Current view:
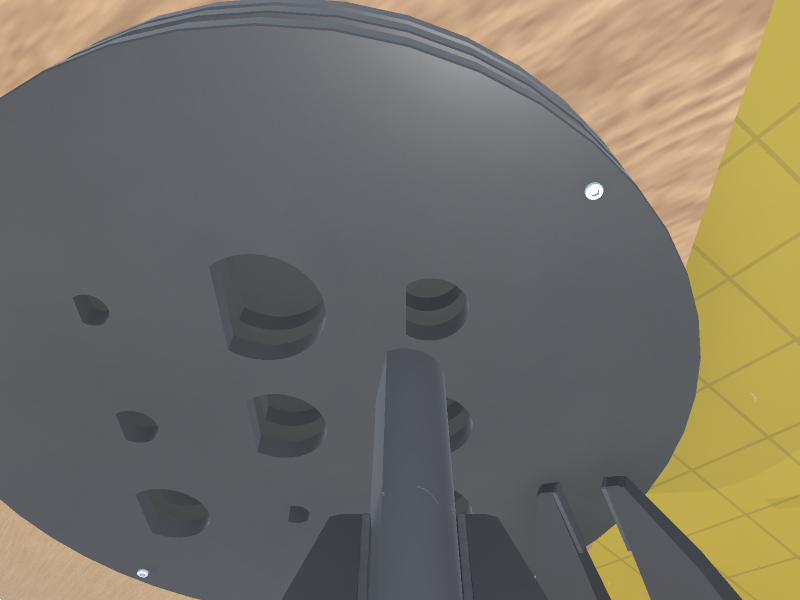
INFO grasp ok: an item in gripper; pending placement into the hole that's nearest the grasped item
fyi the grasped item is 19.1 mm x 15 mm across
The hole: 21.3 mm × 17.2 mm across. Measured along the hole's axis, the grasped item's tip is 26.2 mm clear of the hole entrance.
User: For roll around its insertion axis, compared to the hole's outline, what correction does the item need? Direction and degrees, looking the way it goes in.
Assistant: Counterclockwise 11°
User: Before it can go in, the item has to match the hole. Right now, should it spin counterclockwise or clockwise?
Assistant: counterclockwise
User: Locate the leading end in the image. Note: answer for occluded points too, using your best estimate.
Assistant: (403, 376)
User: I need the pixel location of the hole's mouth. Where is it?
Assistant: (430, 310)
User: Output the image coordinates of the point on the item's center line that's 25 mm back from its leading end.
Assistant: (404, 461)
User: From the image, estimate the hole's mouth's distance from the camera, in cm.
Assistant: 16.1 cm
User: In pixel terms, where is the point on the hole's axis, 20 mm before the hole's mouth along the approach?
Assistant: (433, 359)
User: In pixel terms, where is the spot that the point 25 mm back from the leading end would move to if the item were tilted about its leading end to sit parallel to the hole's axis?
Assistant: (404, 461)
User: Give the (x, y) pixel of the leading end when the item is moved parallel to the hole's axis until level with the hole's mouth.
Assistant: (403, 310)
